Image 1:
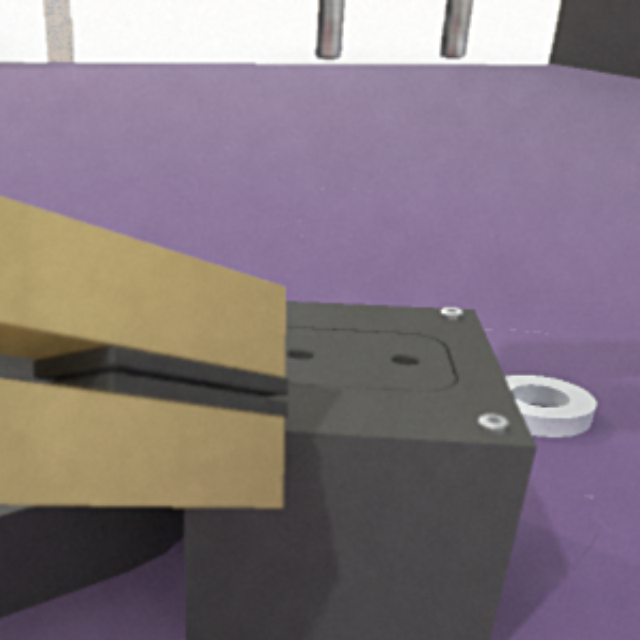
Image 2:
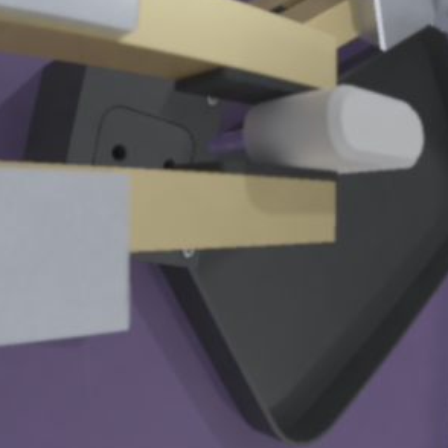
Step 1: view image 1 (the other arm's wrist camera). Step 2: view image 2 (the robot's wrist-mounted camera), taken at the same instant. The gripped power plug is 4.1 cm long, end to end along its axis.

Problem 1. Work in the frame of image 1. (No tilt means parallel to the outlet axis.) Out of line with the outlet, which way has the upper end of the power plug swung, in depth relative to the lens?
Toward the lens
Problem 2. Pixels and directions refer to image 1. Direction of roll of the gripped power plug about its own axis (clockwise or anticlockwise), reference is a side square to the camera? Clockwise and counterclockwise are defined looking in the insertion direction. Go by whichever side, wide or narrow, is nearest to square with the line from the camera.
Anticlockwise
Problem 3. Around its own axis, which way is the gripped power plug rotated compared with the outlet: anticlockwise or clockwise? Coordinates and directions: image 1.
Anticlockwise
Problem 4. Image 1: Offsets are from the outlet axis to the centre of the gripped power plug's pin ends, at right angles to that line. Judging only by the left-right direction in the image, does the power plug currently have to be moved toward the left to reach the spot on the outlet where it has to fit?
Yes
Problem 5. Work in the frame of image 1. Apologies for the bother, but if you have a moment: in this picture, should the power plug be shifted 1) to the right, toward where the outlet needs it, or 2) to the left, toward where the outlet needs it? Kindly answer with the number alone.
2
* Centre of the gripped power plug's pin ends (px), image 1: (389, 58)
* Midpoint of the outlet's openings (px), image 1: (352, 356)
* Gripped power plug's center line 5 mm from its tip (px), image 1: (393, 20)
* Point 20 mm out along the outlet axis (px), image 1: (364, 245)
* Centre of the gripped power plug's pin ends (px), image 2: (244, 148)
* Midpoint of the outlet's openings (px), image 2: (145, 160)
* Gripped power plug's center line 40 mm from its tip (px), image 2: (382, 128)
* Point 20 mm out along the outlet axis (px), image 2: (181, 156)
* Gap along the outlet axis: 48 mm
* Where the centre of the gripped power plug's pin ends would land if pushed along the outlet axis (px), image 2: (143, 159)
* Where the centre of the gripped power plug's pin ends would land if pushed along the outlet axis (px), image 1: (357, 356)
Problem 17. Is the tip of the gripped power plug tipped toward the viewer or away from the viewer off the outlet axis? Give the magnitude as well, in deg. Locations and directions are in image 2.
Toward, 1.0°
